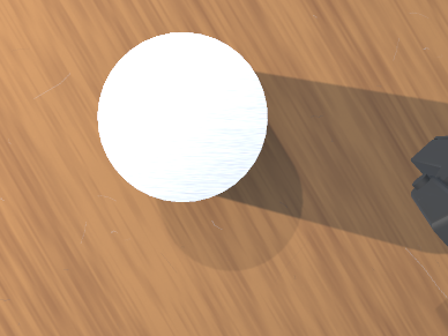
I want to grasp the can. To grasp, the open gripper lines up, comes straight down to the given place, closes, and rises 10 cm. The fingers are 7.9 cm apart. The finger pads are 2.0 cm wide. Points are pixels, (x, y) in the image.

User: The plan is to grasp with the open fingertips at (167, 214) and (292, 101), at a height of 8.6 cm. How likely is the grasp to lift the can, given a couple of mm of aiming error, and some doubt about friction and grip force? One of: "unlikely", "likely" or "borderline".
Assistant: borderline
